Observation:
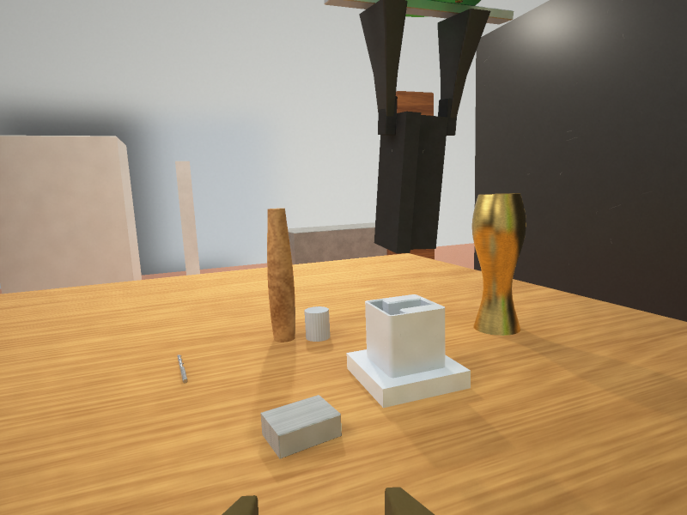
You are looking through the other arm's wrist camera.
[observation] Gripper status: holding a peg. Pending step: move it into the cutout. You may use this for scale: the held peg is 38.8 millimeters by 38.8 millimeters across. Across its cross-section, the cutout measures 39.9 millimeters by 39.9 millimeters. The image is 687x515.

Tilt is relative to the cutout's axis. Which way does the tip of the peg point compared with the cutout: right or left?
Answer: Left
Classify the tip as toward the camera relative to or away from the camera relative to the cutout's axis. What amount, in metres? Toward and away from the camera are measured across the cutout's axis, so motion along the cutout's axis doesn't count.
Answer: Unclear from this view: probably between 0.0080 m away and 0.0200 m away. A closer look or another angle would help.
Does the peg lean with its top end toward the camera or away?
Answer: toward
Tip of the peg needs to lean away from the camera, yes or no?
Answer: No
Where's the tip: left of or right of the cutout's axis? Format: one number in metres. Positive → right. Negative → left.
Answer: 0.0039
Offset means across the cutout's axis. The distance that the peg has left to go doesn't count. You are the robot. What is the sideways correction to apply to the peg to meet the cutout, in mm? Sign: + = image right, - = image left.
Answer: -3.9 mm
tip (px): (407, 247)
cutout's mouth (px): (403, 304)
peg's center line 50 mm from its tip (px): (412, 180)
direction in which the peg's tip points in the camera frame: [-0.04, 0.97, 0.22]
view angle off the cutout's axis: 74°
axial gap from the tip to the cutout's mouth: 0.0421 m
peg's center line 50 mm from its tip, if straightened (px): (406, 180)
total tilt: 6°
